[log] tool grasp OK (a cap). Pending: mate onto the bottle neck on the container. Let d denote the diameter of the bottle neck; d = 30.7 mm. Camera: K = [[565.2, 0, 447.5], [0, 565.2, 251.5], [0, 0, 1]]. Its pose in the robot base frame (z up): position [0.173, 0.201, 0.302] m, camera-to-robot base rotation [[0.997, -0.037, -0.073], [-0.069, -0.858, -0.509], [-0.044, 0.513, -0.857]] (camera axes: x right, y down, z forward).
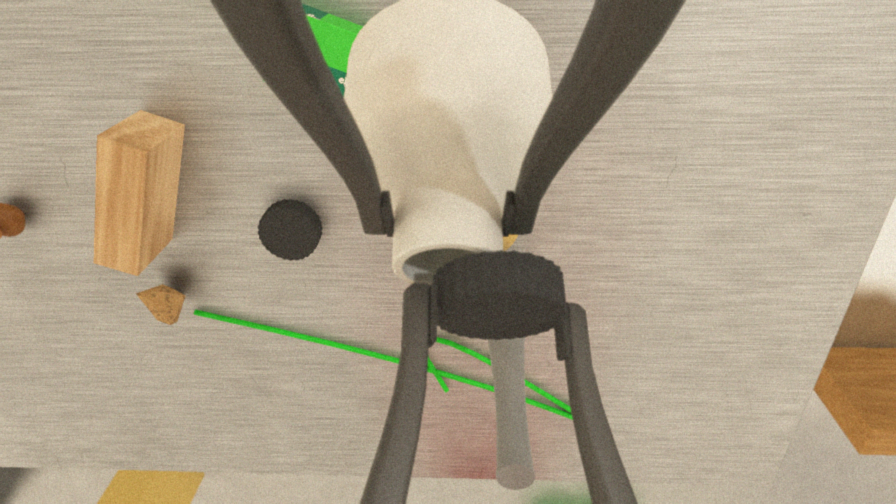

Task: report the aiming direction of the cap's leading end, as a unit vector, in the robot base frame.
[0.00, 0.53, -0.85]
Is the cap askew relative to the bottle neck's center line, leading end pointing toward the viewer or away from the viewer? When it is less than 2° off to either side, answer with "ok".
ok
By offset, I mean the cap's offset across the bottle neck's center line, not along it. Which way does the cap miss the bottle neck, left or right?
right
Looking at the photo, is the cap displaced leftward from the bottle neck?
No
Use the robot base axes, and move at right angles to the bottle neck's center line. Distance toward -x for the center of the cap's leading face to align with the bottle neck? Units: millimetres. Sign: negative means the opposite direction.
13.5
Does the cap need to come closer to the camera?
Yes.
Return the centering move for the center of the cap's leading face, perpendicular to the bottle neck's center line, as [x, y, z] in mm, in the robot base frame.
[-13.5, 5.3, 3.3]
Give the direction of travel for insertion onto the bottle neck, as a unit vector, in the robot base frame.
[0.00, 0.53, -0.85]
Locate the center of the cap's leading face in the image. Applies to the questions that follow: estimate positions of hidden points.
(497, 280)
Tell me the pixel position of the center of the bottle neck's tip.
(447, 269)
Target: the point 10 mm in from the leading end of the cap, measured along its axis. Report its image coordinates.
(498, 313)
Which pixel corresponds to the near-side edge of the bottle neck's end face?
(445, 244)
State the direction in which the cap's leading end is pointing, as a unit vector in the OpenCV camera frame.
[0.00, -0.89, 0.46]
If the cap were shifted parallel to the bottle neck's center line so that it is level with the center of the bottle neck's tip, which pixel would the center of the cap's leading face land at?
(497, 277)
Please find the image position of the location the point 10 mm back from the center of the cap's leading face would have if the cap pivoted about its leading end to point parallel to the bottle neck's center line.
(498, 313)
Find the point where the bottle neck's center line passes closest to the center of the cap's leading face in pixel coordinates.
(447, 272)
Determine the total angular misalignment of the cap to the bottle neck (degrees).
0.0
